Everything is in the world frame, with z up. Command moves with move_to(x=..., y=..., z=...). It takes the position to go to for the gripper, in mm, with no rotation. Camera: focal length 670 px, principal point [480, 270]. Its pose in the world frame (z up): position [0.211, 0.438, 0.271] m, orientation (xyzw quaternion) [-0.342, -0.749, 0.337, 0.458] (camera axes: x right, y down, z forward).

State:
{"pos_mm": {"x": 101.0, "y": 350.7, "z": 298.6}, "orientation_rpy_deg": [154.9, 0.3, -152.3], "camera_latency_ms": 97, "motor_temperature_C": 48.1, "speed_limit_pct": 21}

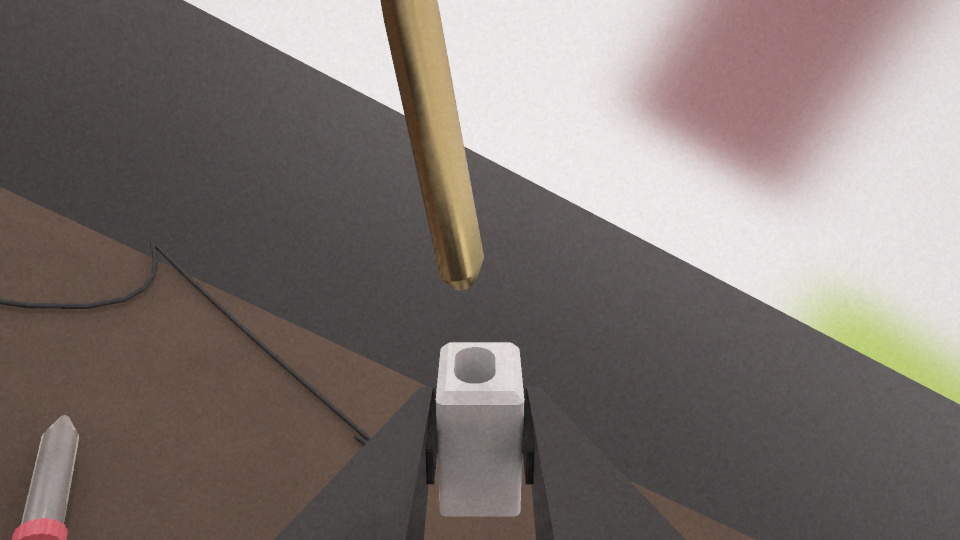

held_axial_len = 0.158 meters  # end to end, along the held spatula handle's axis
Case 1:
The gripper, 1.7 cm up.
move_to(x=101.0, y=350.7, z=315.6)
